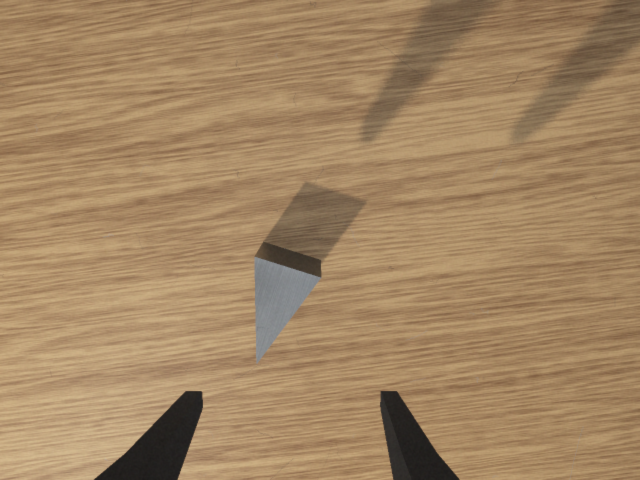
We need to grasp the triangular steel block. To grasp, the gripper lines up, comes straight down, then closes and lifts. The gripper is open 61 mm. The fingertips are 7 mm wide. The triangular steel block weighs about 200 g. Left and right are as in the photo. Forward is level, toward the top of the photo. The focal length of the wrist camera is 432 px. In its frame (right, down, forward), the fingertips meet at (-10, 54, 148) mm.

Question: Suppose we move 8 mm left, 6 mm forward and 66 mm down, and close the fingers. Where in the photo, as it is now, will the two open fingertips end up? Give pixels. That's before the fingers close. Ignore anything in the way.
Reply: (222, 311) and (346, 311)

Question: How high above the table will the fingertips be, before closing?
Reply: 21 mm

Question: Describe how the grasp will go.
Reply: It's held firmly, and lifts cleanly.

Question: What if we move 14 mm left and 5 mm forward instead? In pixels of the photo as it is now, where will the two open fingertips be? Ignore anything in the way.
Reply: (161, 385) and (340, 385)

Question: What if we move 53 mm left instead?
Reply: (48, 398) and (225, 398)

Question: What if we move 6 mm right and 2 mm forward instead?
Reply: (220, 392) and (399, 392)

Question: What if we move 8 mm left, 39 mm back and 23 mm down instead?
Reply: (203, 450) and (350, 450)

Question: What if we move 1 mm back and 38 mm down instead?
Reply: (226, 350) and (368, 349)

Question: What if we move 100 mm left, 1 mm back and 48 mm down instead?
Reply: (10, 340) and (144, 340)

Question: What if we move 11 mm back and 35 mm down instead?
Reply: (225, 374) and (368, 373)

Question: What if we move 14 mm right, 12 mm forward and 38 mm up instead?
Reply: (214, 442) and (458, 442)
